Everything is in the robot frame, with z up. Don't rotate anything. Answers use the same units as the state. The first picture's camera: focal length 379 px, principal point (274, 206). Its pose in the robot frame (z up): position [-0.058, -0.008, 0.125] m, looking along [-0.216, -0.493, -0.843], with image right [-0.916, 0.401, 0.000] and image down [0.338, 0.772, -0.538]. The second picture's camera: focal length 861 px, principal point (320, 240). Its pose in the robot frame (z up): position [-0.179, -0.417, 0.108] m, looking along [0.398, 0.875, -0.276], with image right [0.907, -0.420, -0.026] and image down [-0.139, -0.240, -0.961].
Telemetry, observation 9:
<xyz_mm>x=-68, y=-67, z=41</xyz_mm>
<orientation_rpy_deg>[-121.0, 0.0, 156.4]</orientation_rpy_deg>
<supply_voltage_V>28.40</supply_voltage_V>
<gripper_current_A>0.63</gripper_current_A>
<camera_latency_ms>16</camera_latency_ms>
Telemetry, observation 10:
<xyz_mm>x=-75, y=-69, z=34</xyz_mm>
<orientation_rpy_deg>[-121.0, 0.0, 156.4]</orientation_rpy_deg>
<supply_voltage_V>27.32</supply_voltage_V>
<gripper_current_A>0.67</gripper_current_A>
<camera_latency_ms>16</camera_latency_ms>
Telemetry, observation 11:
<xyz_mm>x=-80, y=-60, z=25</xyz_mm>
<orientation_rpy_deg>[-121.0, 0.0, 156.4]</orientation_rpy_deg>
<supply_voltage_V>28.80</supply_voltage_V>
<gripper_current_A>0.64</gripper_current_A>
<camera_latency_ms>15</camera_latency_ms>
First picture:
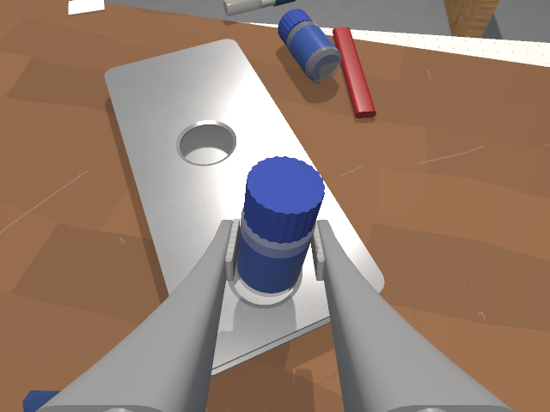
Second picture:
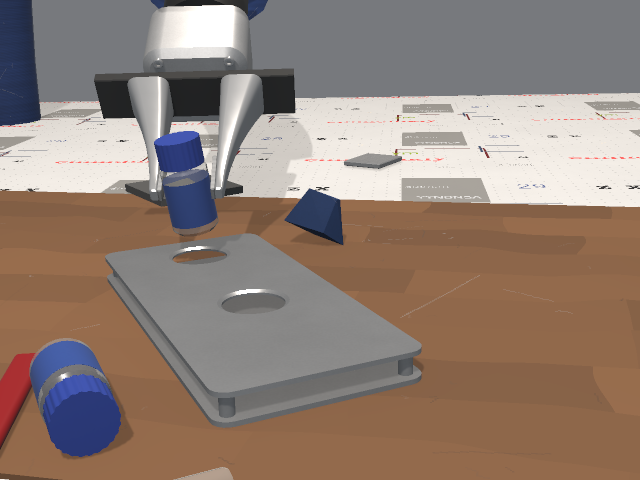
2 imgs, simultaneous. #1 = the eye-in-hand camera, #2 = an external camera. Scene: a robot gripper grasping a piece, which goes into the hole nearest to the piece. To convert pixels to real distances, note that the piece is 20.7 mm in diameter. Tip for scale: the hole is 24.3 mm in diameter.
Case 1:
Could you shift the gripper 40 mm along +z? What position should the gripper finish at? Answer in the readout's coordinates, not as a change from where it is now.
x=-80, y=-60, z=65

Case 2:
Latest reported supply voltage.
28.80 V

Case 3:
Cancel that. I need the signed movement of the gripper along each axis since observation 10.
x=-5, y=9, z=-9
